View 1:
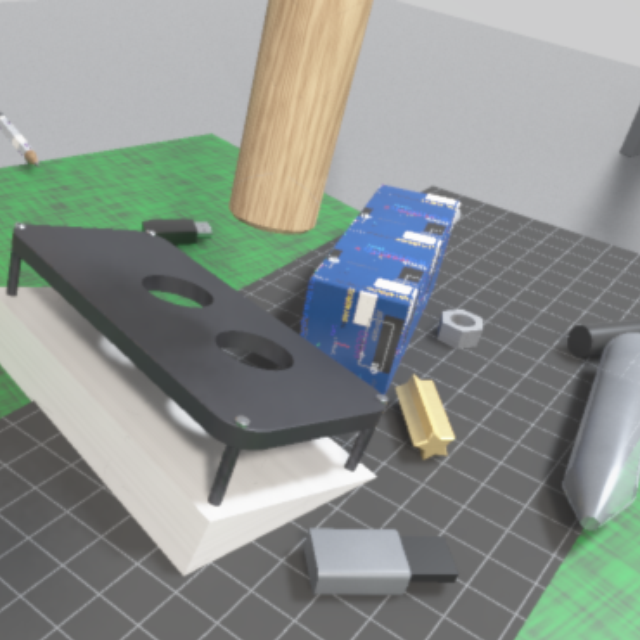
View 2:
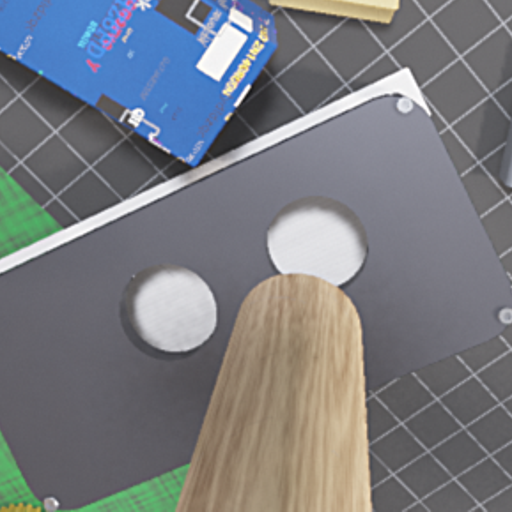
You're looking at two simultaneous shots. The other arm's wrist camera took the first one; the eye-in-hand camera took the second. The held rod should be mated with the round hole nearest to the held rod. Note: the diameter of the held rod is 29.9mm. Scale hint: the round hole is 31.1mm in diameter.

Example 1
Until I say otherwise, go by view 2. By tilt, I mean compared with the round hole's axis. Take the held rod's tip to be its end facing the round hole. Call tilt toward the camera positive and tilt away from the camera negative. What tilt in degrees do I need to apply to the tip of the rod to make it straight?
-5°

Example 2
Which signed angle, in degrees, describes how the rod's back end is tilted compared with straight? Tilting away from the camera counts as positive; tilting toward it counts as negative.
+5°

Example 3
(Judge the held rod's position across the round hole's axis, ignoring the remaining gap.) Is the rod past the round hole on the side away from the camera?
Yes

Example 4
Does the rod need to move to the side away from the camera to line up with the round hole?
No

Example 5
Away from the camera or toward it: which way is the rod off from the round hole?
away

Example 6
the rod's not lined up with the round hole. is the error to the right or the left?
to the left

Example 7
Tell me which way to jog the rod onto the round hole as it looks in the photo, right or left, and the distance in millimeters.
Right, 1.9 millimeters
